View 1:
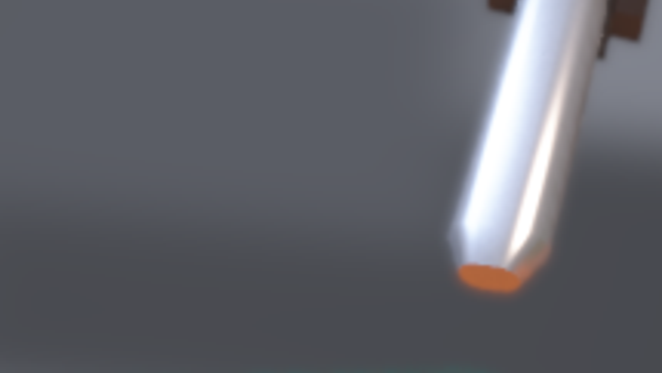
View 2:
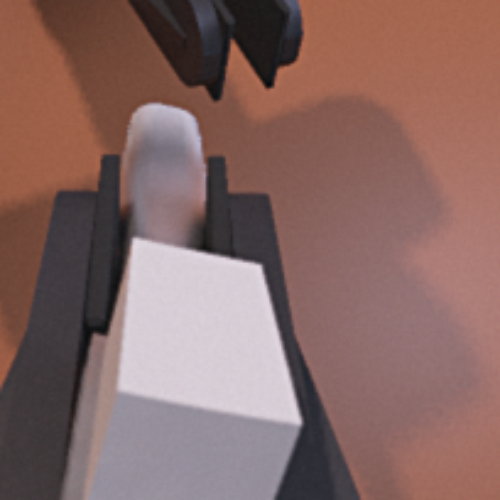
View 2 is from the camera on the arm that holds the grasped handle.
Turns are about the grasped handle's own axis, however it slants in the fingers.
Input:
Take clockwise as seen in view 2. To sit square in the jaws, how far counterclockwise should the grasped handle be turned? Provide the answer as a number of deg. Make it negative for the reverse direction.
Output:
13
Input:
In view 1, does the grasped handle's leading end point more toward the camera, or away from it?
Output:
Toward
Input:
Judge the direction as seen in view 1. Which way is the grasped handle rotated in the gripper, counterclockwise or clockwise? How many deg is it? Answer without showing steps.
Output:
Counterclockwise, 13°
